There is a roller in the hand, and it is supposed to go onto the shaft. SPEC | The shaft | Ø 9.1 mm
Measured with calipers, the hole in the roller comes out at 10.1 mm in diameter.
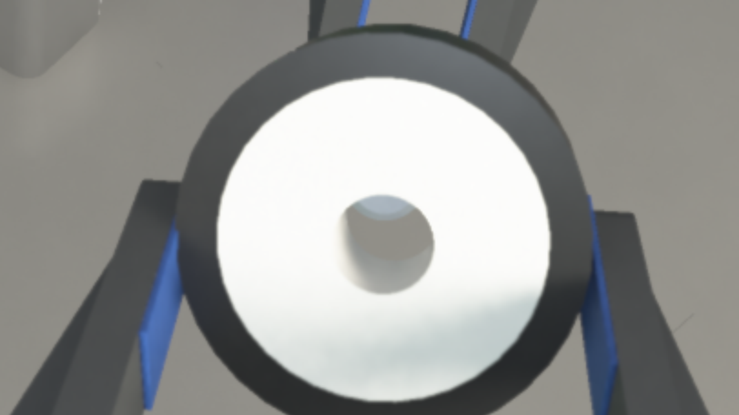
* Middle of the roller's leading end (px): (393, 215)
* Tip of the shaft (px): (384, 181)
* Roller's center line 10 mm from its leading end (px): (385, 236)
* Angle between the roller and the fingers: 21.4°
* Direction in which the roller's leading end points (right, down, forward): [0.03, -0.24, 0.97]
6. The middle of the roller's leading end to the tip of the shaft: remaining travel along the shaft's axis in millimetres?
Can't tell exactly when looking along the axis: about 0 to 12 mm. A look from the side would help.
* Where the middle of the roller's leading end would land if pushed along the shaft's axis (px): (394, 208)
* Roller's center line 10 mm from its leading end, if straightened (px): (392, 237)
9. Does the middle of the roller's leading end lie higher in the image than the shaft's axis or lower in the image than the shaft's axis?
Lower
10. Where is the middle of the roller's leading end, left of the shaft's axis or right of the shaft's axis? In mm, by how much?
Right, 1.0 mm
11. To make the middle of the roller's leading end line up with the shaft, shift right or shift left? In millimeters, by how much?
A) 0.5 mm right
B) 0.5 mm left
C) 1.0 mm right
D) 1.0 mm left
D
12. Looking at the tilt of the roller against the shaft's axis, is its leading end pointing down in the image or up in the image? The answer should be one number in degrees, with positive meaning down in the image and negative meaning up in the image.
0.4
